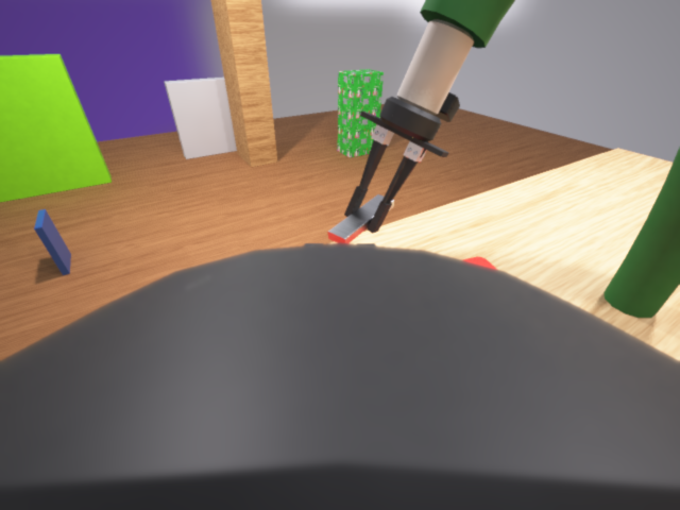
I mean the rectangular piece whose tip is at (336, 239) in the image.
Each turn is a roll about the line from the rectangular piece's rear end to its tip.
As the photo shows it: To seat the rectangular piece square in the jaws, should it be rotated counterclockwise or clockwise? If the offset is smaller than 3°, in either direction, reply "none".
clockwise
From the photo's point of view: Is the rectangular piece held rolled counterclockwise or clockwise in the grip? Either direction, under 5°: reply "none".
counterclockwise
